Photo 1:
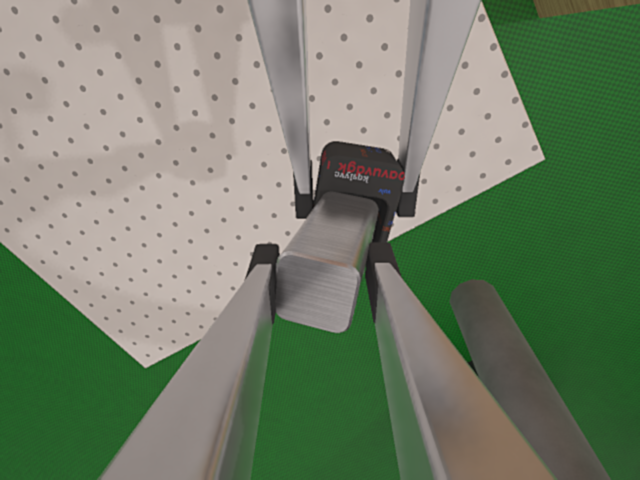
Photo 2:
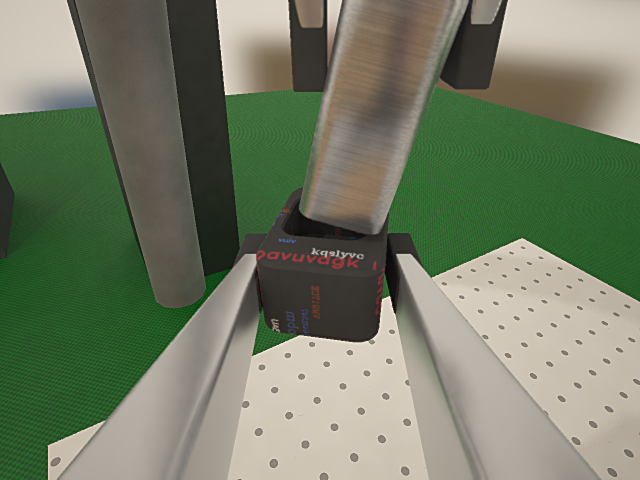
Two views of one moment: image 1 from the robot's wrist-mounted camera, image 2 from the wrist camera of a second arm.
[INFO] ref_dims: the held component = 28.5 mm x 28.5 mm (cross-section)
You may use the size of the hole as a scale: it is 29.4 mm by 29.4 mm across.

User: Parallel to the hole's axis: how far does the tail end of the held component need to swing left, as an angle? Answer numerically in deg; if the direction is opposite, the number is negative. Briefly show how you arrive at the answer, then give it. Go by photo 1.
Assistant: Tip at [346, 221]
50 mm back along its center line: [324, 270]
If it were straight, that would be at [354, 279]
The difference has a component of 27.7 px left
At about 2.63 px/mm, that's 27.7 / 2.63 = 10.5 mm
Its tail end leans asin(10.5 / 50) = 12° that way, so its tip points right
Answer: -12
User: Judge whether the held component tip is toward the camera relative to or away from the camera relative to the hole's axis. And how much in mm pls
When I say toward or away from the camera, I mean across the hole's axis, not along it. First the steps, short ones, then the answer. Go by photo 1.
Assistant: Photo 1: tip at [346, 221], hole at [355, 222]
Photo 2: tip at [342, 206], hole at [328, 216]
Let g be the gap along the axis, d the offset away from photo 1's camera, and s the offset to the right in photo 1
s ≈ -4.6 mm
In photo 1 it looks -1.2 mm out along the axis: 0.45 g + 0.89 d + 0.02 s = -1.2
In photo 2 it looks 3.2 mm out along the axis: 0.87 g + 0.48 d - 0.08 s = 3.2
Solving: g = 5.5 mm, d = -4.0 mm
Answer: toward, 4.0 mm
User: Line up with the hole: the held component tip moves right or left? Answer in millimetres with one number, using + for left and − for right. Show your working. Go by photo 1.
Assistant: Tip at [346, 221], hole at [355, 222]
Gap along the axis ≈ 5.3 mm
Pushed straight in, it lands at [345, 217]
Its miss has a component of 8.9 px left
Scale that way ≈ 1.95 px/mm
Offset = 8.9 / 1.95 = 4.6 mm
Answer: -4.6
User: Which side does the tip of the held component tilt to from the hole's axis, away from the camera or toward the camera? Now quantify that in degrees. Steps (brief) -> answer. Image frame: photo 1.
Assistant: Tip at [346, 221]
50 mm back along its center line: [324, 270]
If it were straight, that would be at [354, 279]
The difference has a component of 11.7 px toward the camera
At about 2.18 px/mm, that's 11.7 / 2.18 = 5.4 mm
Its tail end leans asin(5.4 / 50) = 6° that way, so its tip points away from the camera
Answer: away, 6°
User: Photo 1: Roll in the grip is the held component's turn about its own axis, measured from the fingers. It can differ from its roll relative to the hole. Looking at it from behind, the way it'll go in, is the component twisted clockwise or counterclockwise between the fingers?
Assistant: clockwise
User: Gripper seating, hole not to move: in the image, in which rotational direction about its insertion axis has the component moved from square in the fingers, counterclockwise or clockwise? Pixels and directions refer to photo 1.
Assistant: Clockwise
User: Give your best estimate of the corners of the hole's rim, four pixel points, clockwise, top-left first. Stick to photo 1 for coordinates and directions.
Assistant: [332, 191], [390, 200], [377, 250], [323, 242]
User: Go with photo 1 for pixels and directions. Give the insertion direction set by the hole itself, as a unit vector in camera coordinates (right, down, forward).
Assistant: [0.00, -0.49, 0.87]
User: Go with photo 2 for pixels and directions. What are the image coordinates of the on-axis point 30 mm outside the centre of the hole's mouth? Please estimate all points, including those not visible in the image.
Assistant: [327, 135]
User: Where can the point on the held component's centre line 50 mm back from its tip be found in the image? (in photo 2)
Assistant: [386, 55]
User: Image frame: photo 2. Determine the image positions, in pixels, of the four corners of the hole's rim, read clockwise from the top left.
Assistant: [299, 196], [371, 201], [364, 240], [279, 233]
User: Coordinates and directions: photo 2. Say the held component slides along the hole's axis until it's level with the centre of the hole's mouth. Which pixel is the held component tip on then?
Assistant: [342, 220]
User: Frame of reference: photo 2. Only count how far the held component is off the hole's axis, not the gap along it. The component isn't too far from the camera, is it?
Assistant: No, it isn't.
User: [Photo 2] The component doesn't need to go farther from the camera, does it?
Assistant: Yes, it does.
